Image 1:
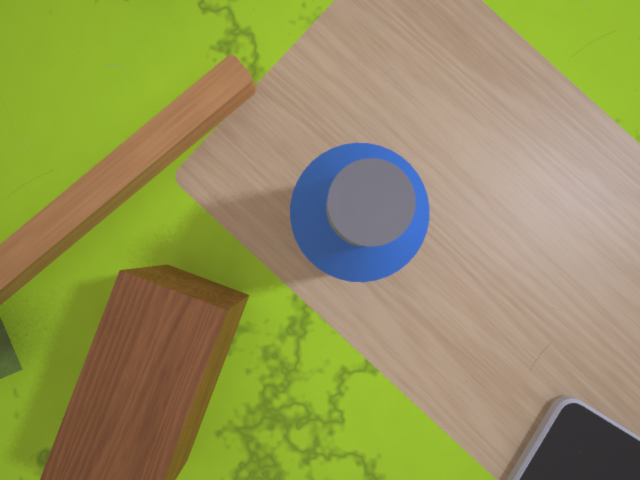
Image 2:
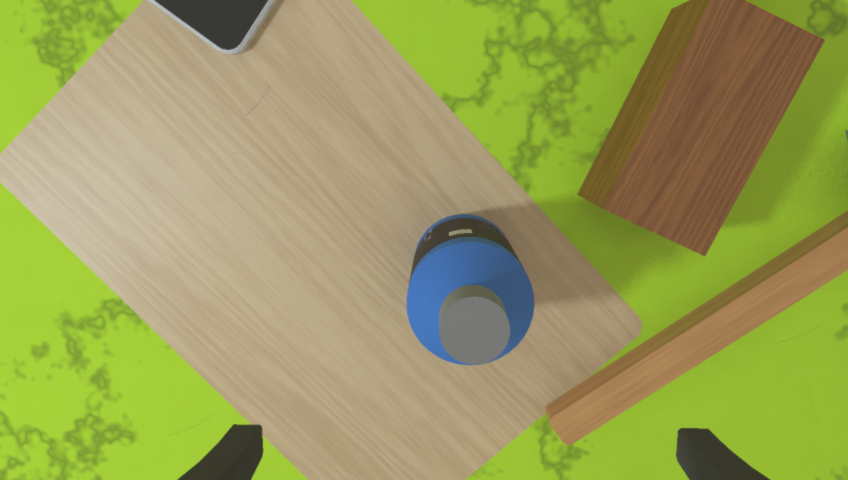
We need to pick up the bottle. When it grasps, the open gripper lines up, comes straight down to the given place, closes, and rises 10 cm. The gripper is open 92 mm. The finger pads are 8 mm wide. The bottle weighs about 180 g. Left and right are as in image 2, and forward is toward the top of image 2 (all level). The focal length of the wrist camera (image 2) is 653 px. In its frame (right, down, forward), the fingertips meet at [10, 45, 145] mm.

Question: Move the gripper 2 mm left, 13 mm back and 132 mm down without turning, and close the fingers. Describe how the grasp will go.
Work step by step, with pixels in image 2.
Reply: Open fingertips: [341, 317] and [557, 318]
Their height above the table: 103 mm
Way in: clear.
The fingers overlap it by 20 mm from their tips.
Width at the pads: 29 mm
Once gripped, the pads press on it head-on.
Weight: about 180 g
Center of mass: [467, 285], 1 mm horizontally from the middle of where it's gripped
The pads can hold that.
Answer: It's held firmly, and lifts cleanly.

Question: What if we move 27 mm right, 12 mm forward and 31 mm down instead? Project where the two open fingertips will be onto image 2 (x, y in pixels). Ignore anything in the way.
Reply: [392, 341] and [741, 343]

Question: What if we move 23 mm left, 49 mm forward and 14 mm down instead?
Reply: [170, 214] and [568, 214]
